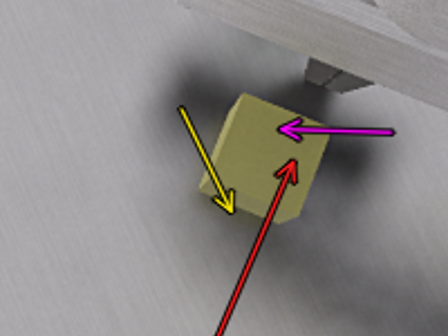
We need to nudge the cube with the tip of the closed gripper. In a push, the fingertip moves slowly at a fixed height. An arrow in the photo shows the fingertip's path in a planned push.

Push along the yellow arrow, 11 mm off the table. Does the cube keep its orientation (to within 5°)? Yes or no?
No
